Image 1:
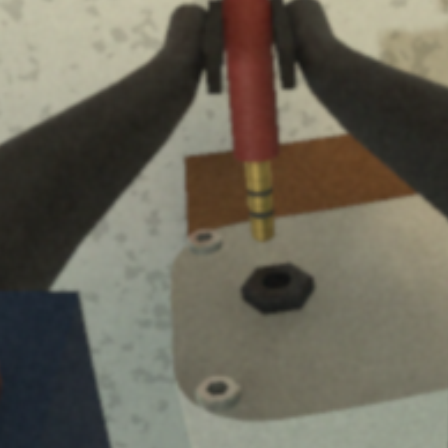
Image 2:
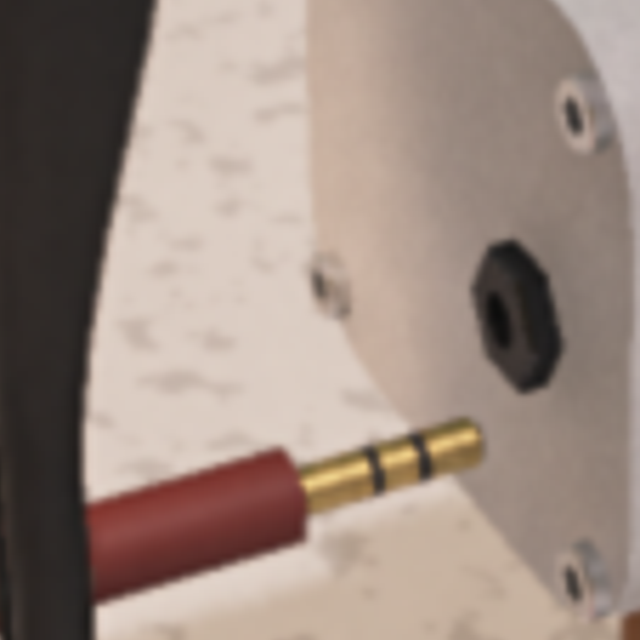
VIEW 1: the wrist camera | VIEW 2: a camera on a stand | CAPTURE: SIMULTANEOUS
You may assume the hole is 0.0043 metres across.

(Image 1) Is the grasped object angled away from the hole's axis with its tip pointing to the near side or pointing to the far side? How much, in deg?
Near side, 3°
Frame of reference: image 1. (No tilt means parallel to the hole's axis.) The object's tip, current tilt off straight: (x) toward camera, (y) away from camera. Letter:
x
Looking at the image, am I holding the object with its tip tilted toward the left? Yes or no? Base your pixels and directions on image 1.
Yes
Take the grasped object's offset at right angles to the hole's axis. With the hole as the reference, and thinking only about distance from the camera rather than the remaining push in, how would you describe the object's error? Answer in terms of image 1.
Further from the camera than the target
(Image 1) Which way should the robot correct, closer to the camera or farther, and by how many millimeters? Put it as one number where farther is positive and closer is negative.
-8.4 mm
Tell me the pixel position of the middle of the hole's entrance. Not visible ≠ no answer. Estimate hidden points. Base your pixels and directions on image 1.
(276, 280)
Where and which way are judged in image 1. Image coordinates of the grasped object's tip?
(263, 238)
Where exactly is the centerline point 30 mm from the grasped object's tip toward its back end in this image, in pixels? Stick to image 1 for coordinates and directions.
(248, 45)
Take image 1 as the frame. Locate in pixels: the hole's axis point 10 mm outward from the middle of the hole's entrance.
(268, 221)
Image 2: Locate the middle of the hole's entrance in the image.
(499, 320)
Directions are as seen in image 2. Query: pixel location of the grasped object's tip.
(478, 439)
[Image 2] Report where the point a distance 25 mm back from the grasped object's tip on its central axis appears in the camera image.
(140, 539)
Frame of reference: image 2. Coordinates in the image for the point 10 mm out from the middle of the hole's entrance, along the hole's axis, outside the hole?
(369, 356)
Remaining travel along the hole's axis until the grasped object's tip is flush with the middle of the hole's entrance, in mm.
2.1 mm
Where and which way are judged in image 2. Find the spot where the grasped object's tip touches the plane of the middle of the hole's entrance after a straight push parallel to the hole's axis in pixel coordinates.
(504, 431)
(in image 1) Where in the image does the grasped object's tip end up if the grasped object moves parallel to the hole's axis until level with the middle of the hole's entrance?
(265, 249)
